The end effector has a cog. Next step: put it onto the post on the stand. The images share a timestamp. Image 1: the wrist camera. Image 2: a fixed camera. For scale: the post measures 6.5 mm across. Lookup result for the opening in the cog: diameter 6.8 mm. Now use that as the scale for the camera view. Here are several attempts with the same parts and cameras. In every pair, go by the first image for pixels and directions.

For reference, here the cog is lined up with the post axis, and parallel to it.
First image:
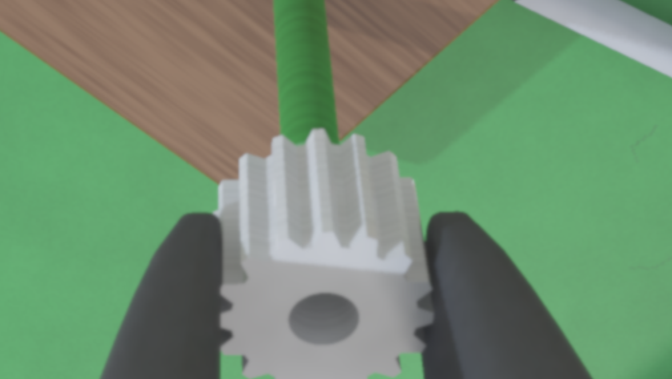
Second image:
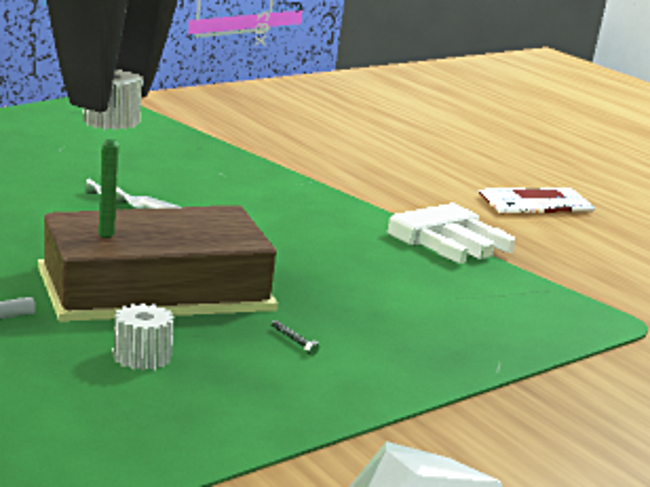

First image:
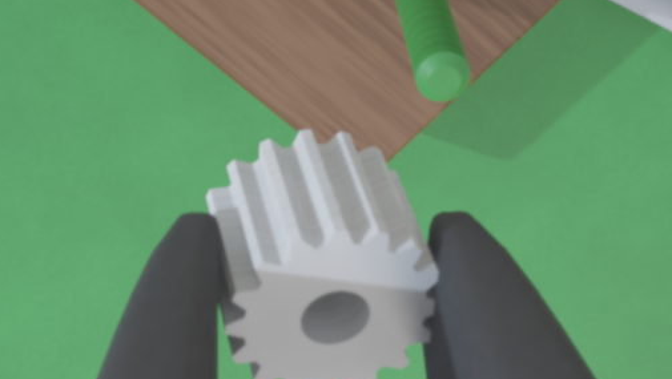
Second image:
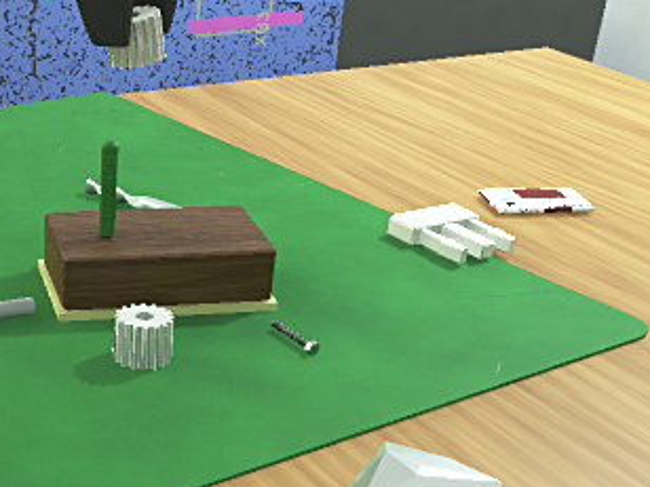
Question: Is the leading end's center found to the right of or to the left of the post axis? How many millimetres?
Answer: left, 18 mm

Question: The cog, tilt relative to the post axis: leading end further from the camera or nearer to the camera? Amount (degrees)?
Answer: nearer, 9 deg

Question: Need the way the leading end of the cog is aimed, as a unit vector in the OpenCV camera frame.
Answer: [-0.13, -0.67, 0.73]

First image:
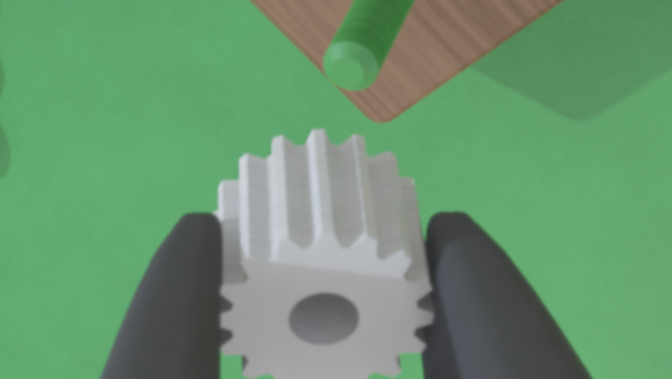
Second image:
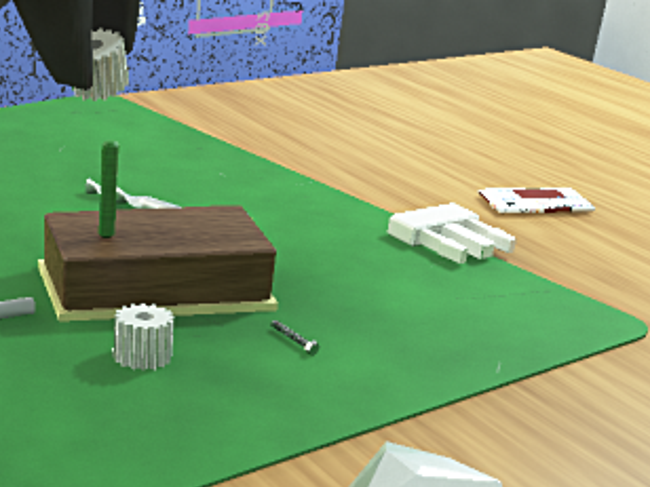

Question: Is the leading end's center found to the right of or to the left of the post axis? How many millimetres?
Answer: right, 4 mm

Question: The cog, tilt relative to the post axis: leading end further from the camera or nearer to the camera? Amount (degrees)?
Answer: further, 8 deg

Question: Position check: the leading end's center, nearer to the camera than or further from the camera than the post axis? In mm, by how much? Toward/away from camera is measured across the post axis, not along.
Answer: further, 2 mm

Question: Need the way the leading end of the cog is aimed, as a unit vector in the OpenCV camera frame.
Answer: [0.02, -0.68, 0.73]

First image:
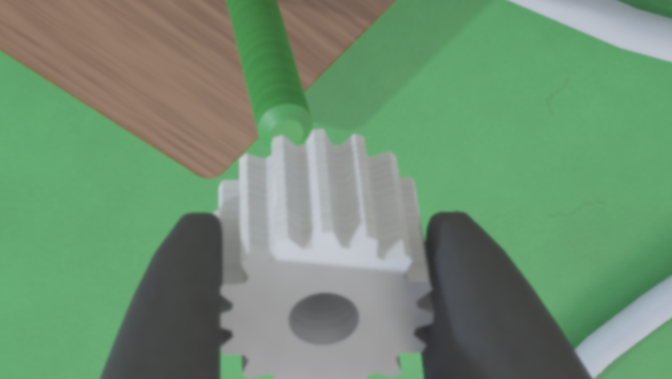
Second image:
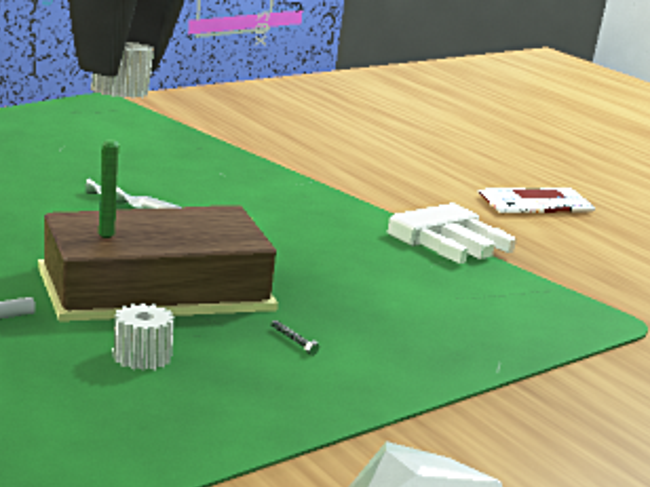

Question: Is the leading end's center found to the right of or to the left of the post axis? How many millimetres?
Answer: right, 1 mm

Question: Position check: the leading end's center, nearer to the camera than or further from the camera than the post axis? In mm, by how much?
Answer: nearer, 3 mm

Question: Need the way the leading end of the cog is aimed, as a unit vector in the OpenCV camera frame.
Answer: [0.02, -0.68, 0.73]
